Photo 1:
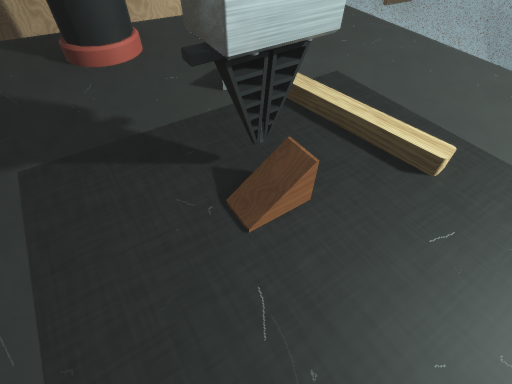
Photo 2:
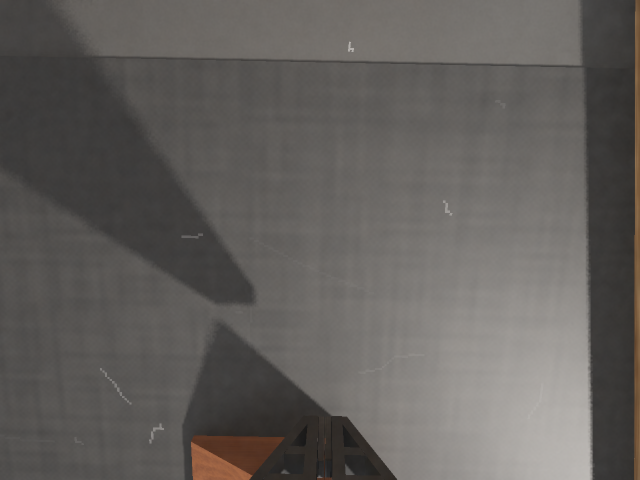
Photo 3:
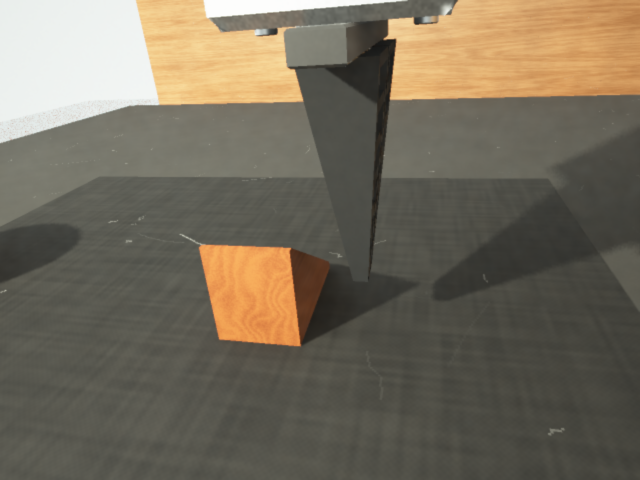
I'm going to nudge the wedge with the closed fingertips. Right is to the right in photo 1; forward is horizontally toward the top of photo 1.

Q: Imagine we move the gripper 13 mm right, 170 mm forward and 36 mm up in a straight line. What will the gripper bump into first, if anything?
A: Nothing
